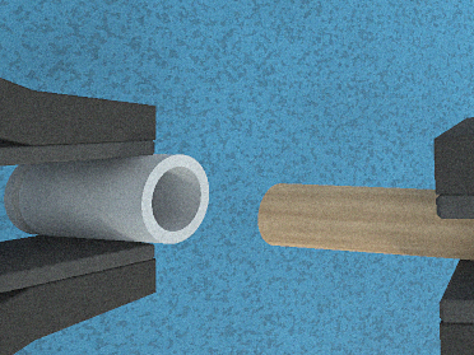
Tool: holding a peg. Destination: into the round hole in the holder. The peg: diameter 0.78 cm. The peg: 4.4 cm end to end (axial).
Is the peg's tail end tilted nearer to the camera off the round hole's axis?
Yes
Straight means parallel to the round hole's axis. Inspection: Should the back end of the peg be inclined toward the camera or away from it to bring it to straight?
The back end should be inclined 3° away from the camera.
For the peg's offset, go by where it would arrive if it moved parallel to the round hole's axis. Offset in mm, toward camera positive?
11.0 mm
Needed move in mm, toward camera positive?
-11.0 mm
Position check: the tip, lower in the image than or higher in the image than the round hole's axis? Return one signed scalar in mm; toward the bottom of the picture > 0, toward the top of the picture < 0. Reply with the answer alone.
1.5
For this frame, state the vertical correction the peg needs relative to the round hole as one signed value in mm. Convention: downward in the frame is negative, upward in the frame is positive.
+1.5 mm
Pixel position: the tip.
(278, 214)
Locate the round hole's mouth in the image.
(177, 198)
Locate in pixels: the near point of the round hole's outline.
(152, 197)
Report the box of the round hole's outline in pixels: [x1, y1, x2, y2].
[151, 166, 200, 231]
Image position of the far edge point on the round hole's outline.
(200, 200)
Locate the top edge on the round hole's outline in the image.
(182, 166)
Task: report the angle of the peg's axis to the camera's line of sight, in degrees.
53°
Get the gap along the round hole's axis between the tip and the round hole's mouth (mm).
25.4 mm
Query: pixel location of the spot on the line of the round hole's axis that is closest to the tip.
(325, 205)
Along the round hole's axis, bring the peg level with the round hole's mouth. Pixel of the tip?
(116, 206)
